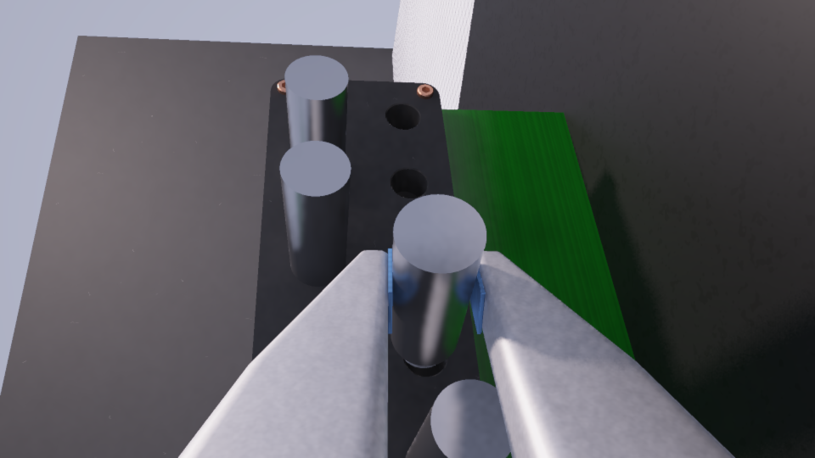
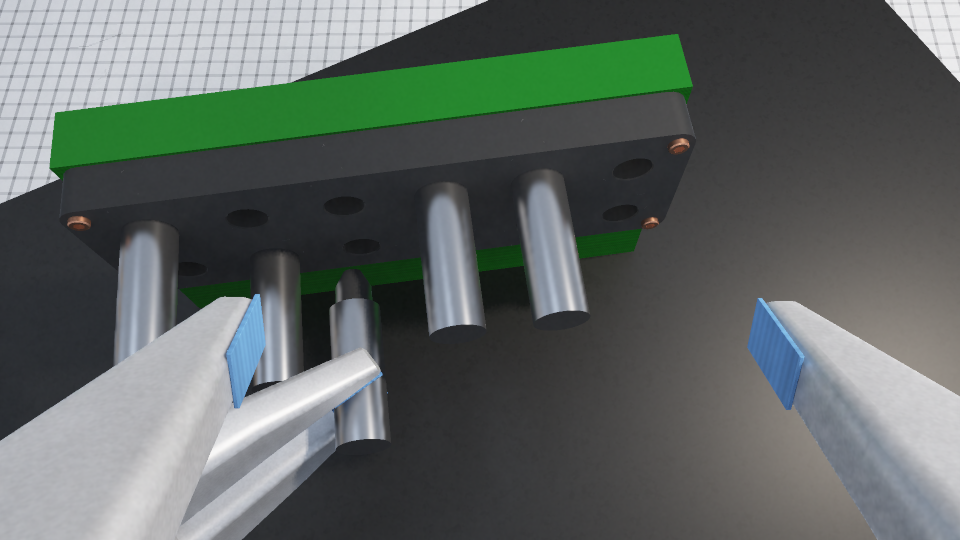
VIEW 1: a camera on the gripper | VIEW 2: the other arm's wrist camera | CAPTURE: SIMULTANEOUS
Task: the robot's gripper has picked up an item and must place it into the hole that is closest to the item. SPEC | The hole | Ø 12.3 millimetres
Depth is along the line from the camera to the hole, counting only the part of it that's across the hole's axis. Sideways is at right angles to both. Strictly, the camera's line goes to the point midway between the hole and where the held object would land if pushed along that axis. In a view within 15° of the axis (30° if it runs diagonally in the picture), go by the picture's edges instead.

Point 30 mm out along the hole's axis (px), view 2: (367, 329)
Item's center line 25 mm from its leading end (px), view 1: (427, 313)
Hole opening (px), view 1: (425, 354)
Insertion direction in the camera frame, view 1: [-0.11, 0.53, 0.84]
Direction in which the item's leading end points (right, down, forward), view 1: [-0.03, 0.54, 0.84]
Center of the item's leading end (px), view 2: (352, 273)
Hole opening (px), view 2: (361, 247)
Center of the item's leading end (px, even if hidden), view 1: (421, 353)

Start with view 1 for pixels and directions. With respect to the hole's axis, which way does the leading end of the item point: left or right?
Right

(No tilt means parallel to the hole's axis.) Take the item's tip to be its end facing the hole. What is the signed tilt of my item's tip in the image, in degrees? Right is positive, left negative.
4.4°

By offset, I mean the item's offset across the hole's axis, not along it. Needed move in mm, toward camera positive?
-4 mm

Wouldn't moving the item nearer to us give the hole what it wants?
No
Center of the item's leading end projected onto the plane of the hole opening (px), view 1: (416, 366)

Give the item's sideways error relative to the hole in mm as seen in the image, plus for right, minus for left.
-1 mm

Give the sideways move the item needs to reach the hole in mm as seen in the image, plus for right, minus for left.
+1 mm
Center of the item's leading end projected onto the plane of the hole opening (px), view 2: (350, 245)
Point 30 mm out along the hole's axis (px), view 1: (443, 310)
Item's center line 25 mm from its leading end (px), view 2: (356, 341)

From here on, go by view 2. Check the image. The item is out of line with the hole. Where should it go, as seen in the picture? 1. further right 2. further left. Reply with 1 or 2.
1

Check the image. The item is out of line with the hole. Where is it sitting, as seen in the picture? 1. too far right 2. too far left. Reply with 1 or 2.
2
